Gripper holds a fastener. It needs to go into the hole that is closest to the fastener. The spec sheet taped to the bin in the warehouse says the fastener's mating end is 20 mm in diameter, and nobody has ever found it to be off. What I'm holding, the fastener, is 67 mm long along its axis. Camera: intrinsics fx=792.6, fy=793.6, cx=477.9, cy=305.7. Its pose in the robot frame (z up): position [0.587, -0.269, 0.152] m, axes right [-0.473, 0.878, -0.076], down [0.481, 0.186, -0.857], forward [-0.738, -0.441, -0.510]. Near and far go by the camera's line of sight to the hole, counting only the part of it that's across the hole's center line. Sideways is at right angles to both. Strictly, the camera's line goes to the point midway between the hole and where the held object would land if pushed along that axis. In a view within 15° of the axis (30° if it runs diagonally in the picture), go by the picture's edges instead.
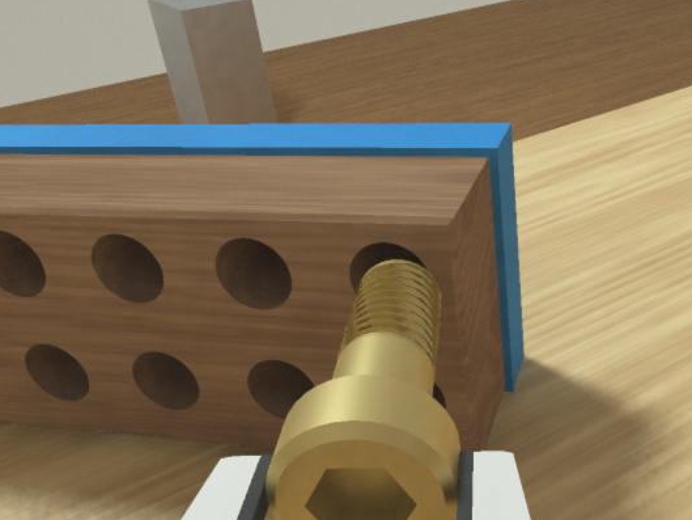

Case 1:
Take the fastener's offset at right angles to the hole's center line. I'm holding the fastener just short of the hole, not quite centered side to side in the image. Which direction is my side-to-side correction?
Leftward.
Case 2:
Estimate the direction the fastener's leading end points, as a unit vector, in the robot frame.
[-0.88, -0.47, -0.01]
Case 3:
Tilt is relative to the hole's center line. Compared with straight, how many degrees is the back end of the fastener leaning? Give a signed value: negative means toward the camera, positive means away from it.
-7°
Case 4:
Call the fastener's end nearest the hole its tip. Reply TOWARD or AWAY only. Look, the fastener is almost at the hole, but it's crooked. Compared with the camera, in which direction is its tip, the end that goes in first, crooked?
AWAY
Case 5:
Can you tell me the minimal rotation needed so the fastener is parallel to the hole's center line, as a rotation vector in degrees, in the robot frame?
[0, 0, -12]
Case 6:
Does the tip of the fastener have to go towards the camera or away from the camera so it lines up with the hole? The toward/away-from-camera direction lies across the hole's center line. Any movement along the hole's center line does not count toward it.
Away
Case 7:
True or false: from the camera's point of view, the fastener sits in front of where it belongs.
True
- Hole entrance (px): [390, 280]
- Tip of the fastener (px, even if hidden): [399, 295]
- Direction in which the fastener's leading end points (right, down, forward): [0.01, -0.51, 0.86]
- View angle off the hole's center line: 35°
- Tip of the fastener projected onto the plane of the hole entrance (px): [408, 281]
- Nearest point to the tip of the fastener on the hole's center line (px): [380, 295]
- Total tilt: 12°
